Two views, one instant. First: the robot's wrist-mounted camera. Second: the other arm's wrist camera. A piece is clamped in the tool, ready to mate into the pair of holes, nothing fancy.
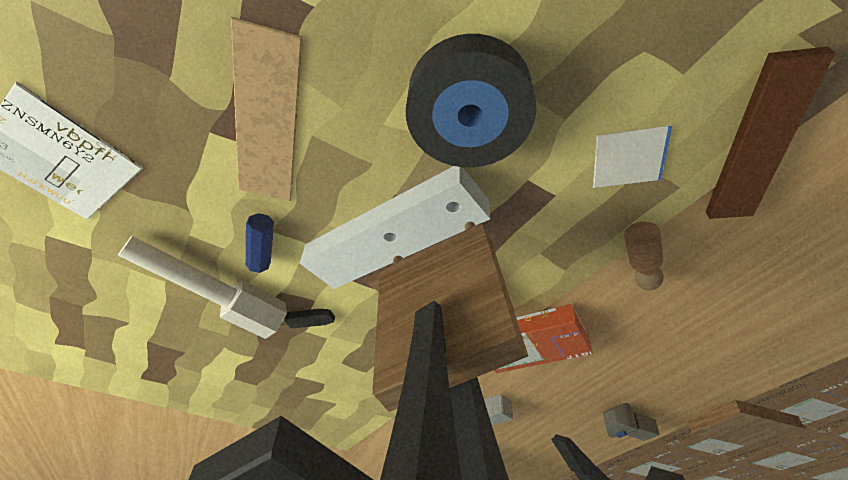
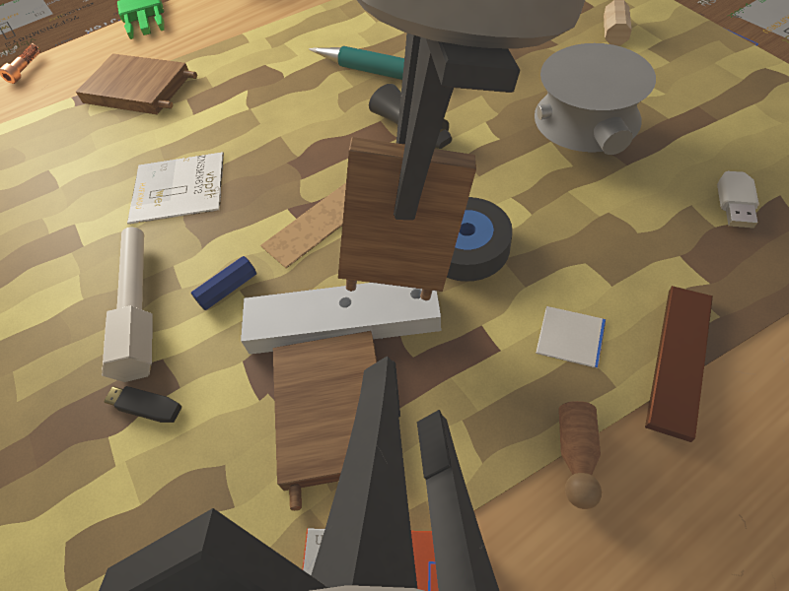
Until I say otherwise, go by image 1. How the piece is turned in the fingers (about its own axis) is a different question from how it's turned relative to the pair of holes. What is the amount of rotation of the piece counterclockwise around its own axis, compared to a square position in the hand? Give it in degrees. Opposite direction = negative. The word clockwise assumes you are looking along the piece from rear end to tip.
-7.9
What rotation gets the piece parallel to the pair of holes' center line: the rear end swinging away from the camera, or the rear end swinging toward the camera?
away
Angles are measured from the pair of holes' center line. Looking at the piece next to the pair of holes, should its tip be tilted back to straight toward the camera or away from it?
Its tip should be tilted back toward the camera.
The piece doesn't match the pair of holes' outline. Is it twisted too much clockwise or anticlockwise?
clockwise
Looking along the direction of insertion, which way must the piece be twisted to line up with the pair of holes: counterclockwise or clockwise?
counterclockwise
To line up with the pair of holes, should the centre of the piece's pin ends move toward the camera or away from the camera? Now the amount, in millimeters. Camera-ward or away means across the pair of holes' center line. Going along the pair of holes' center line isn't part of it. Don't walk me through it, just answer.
toward, 1.3 mm
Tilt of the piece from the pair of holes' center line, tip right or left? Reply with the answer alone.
left
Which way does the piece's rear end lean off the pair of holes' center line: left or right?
right
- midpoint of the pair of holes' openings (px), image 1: (420,222)
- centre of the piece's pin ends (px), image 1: (433,242)
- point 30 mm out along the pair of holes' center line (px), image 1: (416,277)
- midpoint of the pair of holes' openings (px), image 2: (381,298)
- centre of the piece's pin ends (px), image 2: (388,293)
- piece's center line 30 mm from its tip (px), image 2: (397,242)
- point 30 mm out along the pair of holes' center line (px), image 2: (373,258)
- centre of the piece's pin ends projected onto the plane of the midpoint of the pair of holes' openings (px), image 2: (390,305)
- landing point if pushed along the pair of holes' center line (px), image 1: (434,225)
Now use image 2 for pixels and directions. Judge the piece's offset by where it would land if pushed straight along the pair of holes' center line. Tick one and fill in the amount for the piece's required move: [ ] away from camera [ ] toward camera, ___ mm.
Away from camera, 5.0 mm
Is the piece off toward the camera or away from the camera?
toward the camera
